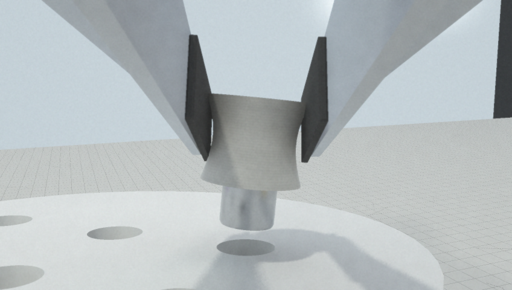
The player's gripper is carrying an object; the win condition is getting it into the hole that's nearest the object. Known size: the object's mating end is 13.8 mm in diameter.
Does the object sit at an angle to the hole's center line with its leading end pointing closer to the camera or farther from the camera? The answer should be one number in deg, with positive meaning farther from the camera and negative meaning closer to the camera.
0
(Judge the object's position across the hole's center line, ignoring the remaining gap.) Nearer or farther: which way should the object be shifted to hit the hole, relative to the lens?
Farther
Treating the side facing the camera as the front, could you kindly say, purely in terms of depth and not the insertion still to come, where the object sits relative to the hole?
In front of it
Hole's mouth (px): (245, 247)
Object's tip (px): (246, 223)
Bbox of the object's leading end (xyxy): [220, 217, 272, 230]
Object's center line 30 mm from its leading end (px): (257, 104)
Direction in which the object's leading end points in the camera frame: [-0.10, 0.99, 0.08]
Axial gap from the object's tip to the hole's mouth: 8.0 mm
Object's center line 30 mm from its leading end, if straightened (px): (248, 103)
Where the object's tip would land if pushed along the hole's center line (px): (245, 254)
